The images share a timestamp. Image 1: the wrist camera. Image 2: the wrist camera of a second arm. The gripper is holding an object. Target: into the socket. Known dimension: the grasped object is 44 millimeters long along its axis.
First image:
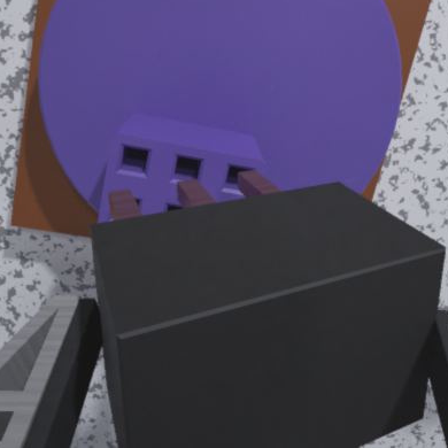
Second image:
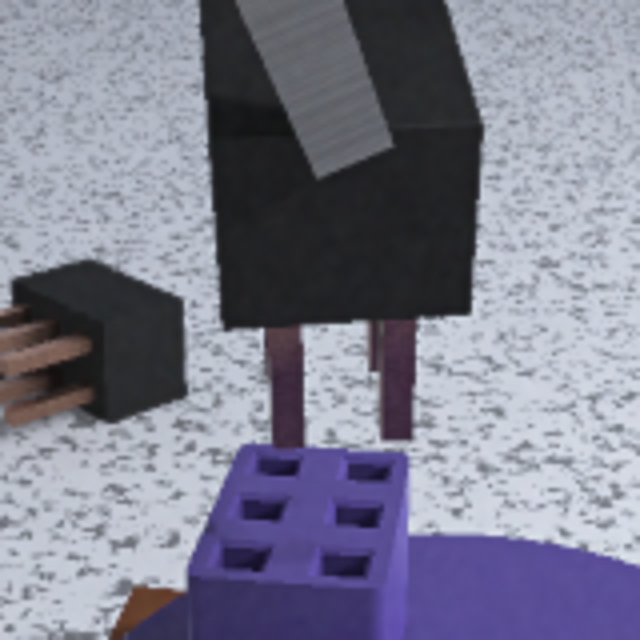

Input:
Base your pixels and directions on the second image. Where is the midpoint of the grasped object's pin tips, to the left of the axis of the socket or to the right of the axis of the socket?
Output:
right
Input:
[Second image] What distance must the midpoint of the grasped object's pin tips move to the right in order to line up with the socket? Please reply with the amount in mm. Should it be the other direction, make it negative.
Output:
-3.0
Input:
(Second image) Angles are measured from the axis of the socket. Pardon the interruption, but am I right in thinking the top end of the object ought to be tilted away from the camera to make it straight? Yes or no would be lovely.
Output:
Yes
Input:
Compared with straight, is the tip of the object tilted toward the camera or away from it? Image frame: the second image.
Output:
The tip is tilted 18° away from the camera.
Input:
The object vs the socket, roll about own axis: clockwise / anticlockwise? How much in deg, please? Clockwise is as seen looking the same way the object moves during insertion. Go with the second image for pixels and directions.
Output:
13 deg anticlockwise
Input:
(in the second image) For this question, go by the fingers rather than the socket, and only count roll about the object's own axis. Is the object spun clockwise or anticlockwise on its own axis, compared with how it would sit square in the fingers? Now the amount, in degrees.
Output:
1 deg anticlockwise
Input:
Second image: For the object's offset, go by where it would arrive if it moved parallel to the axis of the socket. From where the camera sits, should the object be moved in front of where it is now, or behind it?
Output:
behind
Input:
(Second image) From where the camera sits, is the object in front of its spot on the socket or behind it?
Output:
in front
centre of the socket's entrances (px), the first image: x=182, y=195
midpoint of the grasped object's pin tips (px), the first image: x=187, y=218
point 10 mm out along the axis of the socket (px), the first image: x=180, y=212
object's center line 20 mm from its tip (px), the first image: x=224, y=272
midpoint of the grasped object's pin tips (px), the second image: x=331, y=364
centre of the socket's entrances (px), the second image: x=306, y=509
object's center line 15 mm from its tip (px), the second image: x=330, y=262
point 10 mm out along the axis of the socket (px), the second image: x=306, y=437
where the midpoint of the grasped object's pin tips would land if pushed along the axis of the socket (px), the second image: x=330, y=516
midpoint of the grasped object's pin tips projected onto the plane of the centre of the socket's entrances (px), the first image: x=190, y=183
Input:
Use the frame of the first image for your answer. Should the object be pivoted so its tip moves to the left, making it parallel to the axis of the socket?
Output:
no
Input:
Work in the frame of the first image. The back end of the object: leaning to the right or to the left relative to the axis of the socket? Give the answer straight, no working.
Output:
right
